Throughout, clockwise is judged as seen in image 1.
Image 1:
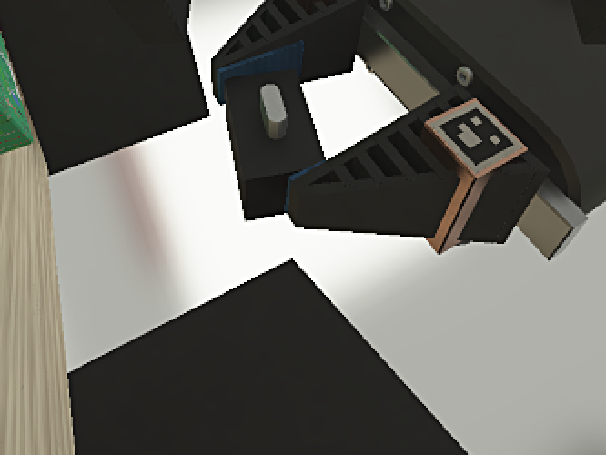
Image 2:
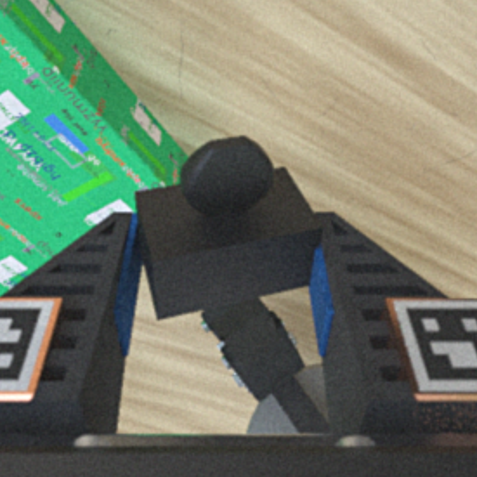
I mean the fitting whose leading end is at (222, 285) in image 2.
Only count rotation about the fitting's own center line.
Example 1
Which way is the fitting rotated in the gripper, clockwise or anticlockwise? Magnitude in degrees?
clockwise, 17 degrees
